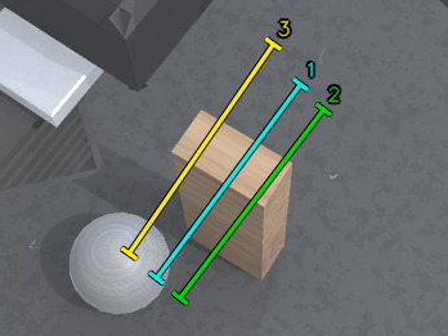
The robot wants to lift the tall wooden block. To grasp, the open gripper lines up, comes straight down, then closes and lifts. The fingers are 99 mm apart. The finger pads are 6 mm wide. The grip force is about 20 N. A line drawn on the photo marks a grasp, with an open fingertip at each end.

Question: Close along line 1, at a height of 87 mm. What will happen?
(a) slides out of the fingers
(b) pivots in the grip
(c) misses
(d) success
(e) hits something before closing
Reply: d
